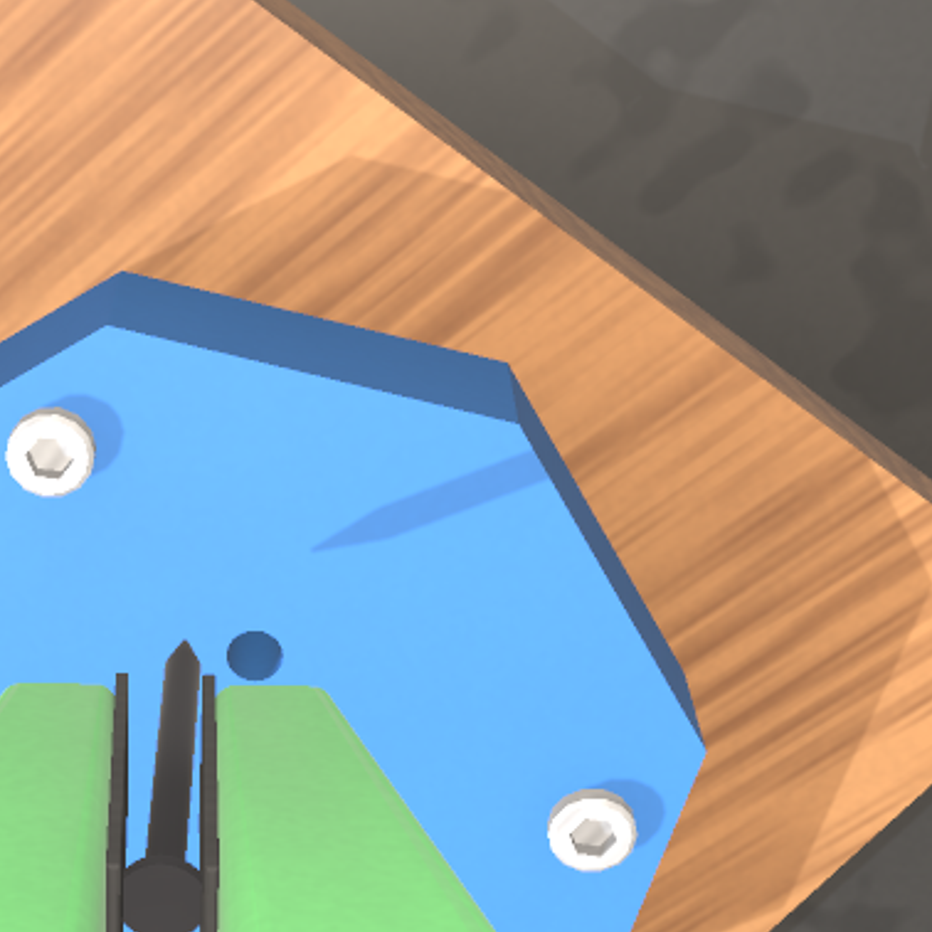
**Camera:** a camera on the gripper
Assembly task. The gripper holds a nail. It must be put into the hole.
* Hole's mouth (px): (254, 656)
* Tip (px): (185, 641)
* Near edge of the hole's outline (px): (257, 630)
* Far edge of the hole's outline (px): (251, 680)
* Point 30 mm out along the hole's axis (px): (239, 871)
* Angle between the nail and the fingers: 2.5°
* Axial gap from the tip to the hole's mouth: 7 mm
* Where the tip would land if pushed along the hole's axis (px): (190, 601)
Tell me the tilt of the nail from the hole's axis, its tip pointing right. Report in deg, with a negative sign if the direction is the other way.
-1.0
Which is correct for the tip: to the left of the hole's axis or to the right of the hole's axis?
Left
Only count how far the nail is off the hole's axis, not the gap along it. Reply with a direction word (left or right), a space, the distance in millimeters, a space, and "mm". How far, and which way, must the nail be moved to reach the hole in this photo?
right 5 mm
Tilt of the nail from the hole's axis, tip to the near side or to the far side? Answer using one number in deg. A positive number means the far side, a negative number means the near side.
-3.2
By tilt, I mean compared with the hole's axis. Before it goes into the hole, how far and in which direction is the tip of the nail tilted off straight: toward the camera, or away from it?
3.2° toward the camera
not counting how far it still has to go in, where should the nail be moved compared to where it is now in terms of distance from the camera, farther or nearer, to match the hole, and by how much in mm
farther, 4 mm
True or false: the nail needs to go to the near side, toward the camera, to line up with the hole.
False
